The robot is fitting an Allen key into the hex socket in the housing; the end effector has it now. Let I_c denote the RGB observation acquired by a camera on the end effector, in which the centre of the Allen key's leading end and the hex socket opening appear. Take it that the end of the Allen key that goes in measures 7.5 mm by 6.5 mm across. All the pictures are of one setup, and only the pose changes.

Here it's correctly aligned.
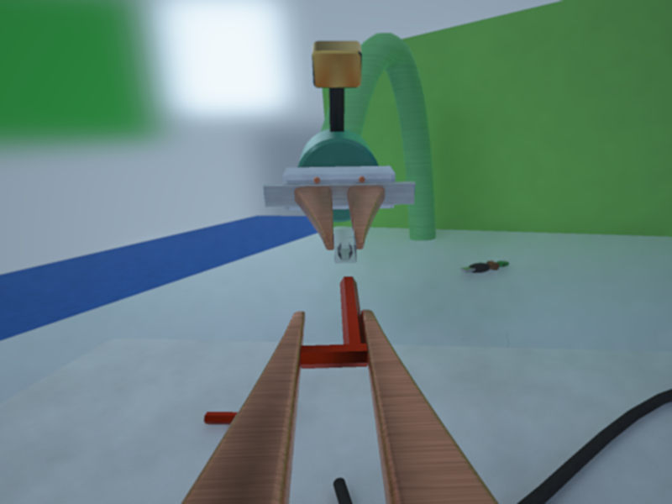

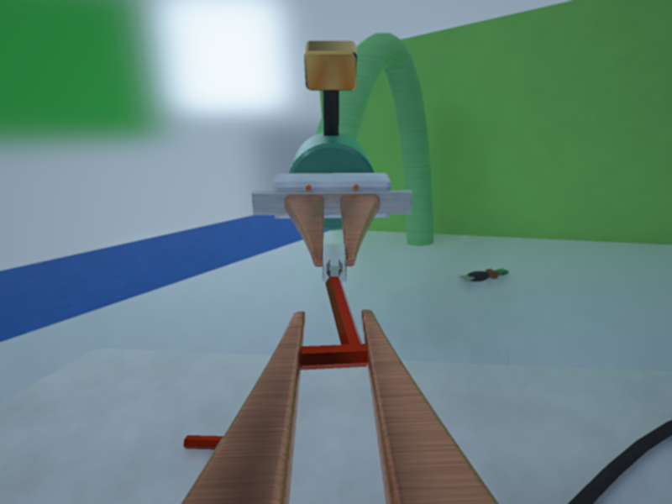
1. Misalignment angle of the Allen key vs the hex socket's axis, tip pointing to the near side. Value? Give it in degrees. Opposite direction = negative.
1

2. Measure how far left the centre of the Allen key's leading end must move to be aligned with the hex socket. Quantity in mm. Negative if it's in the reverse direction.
-0.7

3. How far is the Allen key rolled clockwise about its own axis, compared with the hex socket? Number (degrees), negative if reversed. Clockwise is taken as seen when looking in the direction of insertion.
4
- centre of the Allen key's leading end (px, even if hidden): [333, 282]

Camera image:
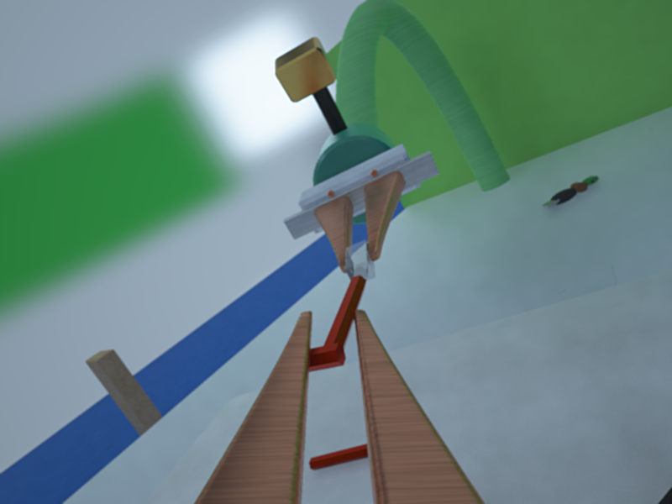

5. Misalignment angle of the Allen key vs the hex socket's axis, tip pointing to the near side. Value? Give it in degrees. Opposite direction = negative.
-1

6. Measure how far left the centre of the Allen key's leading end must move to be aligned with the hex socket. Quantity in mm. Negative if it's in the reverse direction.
-0.5

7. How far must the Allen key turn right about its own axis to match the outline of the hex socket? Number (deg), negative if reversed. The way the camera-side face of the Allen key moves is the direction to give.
-3
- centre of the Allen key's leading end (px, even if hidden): [359, 281]

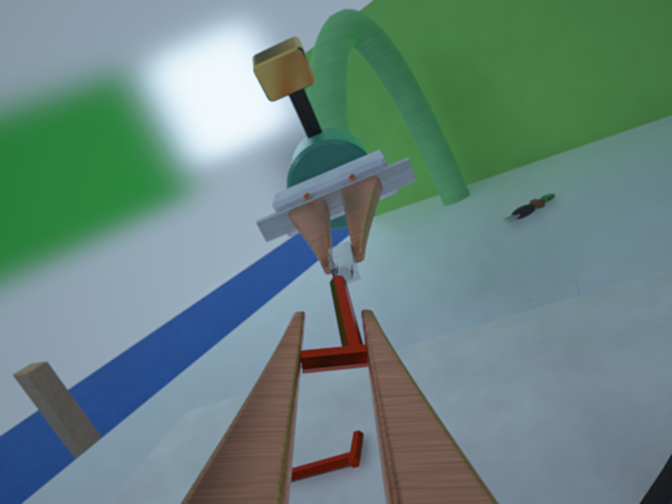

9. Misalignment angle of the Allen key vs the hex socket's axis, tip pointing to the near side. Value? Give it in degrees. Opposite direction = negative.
1

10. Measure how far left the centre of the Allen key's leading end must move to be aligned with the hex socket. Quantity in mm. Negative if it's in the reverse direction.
-3.7

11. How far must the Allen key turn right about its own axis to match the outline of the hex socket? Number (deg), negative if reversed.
-21
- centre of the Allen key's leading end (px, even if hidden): [337, 281]

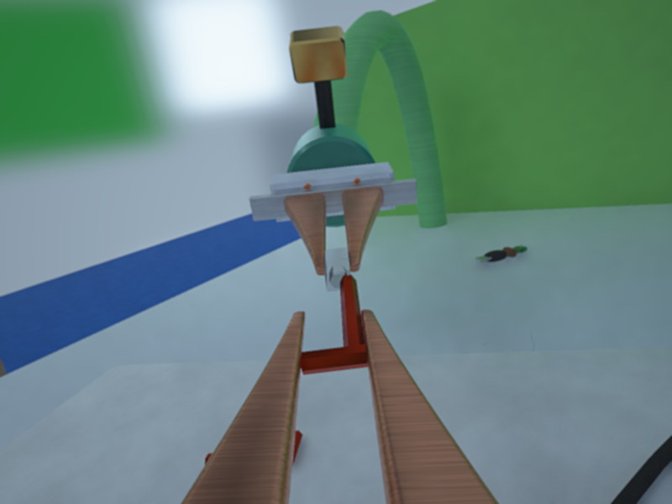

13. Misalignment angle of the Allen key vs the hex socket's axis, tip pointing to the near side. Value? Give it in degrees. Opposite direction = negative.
-1

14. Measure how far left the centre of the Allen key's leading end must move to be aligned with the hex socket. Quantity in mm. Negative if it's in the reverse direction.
4.2

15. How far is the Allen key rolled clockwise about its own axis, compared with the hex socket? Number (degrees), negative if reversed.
-1
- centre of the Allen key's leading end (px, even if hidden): [347, 281]

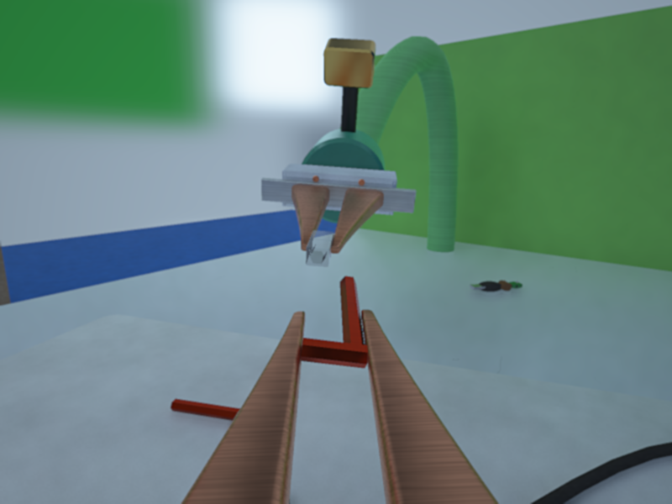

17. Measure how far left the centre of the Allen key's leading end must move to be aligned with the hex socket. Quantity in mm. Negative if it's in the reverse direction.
16.5

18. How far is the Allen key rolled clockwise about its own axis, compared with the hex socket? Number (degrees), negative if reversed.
6
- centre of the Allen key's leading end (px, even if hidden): [347, 282]

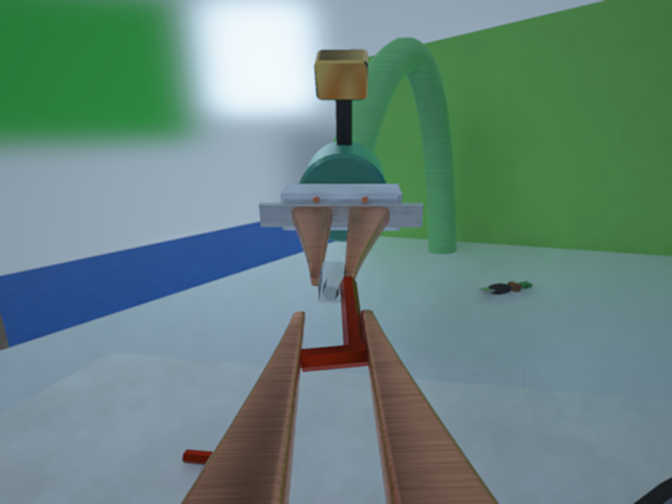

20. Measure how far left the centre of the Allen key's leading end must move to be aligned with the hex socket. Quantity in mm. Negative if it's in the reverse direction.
7.4

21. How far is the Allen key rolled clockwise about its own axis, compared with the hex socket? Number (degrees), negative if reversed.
-4
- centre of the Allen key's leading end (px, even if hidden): [348, 282]

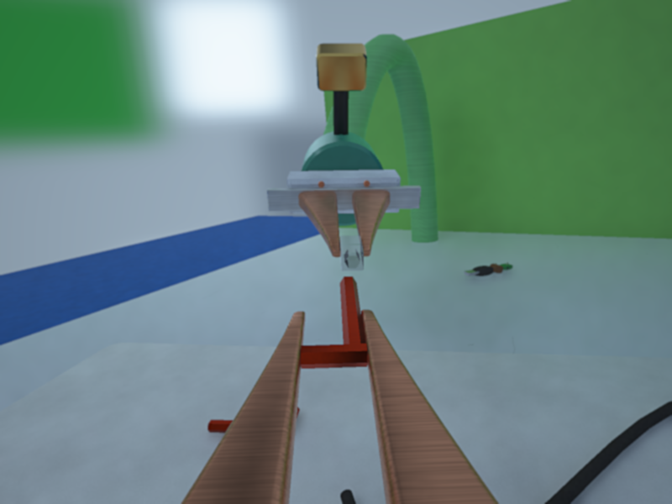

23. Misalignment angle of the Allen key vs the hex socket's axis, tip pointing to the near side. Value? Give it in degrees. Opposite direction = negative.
0

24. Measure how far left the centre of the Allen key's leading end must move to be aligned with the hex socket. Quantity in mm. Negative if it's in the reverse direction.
-3.1

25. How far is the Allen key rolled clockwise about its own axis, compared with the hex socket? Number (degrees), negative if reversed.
0
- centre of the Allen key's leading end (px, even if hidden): [348, 282]
